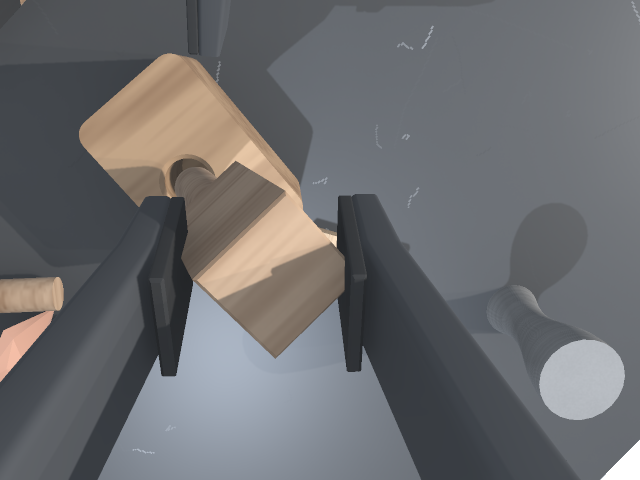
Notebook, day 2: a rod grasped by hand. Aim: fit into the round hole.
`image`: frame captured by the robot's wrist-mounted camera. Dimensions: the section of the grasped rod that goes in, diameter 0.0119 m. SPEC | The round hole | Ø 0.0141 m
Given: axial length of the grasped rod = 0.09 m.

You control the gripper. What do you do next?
Tilt the rod's rear end 15° left, pivoting on its tip. Shift the rod 4 mm left. Then guide it straight in.

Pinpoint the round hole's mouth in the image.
[187, 182]

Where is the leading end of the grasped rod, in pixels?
[195, 187]

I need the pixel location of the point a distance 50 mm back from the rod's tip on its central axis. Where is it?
[231, 225]

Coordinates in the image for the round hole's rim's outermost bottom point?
[188, 205]

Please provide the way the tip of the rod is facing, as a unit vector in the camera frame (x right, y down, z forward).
[-0.32, -0.24, 0.92]

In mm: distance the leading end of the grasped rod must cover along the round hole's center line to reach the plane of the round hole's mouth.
Can't tell exactly when looking along the axis: probably 1 to 23 mm. A look from the side would help.

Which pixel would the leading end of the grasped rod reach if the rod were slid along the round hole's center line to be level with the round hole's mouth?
[200, 182]
